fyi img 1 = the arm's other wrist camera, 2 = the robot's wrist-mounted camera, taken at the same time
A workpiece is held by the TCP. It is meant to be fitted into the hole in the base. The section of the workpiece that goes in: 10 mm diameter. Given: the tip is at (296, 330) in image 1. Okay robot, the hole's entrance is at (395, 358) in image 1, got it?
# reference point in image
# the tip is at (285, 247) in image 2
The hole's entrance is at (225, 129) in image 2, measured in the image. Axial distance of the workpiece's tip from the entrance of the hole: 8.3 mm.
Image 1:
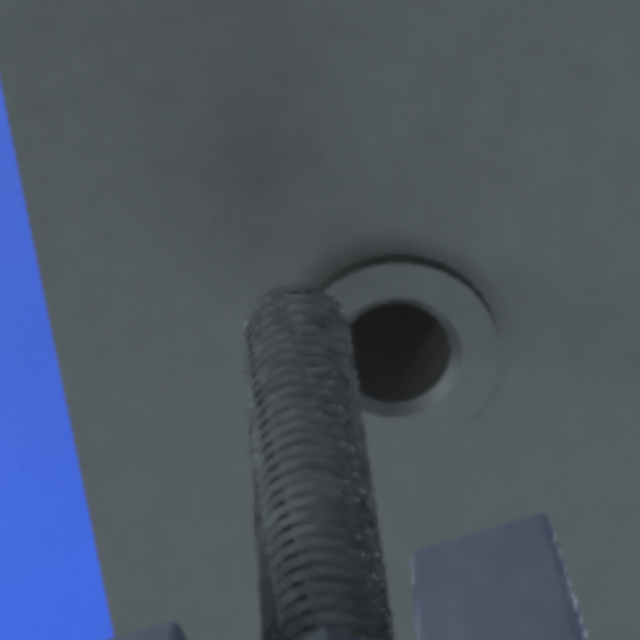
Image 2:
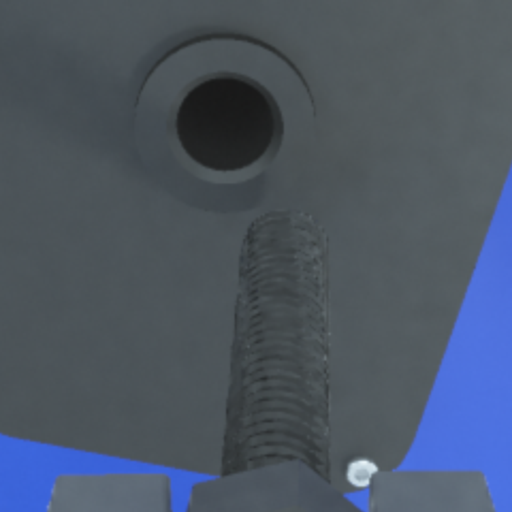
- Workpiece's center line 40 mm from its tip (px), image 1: (322, 585)
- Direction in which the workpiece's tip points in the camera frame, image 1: [-0.06, -0.64, 0.77]
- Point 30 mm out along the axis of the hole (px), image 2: (220, 253)
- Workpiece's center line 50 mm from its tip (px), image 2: (274, 499)
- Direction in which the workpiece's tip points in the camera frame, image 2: [0.03, -0.61, 0.79]
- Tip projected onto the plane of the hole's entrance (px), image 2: (284, 214)
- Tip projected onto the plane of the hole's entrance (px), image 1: (295, 288)
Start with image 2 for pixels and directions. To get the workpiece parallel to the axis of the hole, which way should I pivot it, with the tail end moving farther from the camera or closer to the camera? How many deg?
Farther, 1 degree
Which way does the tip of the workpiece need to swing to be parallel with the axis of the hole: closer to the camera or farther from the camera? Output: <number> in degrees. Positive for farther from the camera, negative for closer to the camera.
-1
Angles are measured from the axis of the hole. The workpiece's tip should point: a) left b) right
a
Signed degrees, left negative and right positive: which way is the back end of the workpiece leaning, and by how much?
-2°
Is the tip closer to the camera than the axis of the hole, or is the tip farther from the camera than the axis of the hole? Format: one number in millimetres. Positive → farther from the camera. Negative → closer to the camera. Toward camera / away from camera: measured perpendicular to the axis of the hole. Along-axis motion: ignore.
10.4
